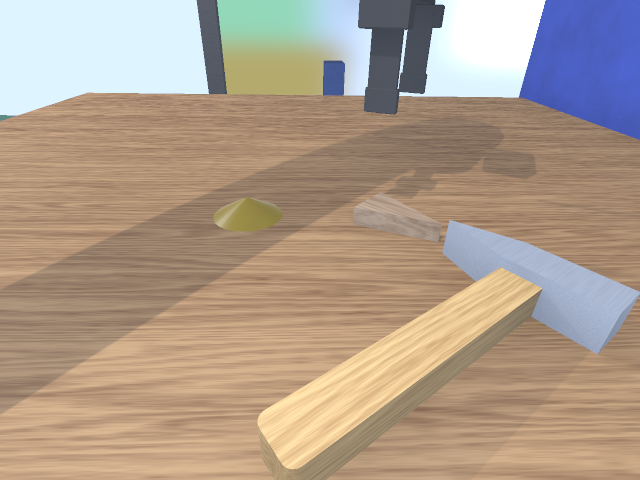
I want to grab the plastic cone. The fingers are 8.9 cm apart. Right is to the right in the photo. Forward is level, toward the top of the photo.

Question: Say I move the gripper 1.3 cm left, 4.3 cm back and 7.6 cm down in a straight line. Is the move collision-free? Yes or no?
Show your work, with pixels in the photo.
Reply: Path of the gripper's tip: [397, 101] to [379, 211]
Height above the table: 8.2 cm to 0.5 cm
Nothing is in the way.
Answer: Yes
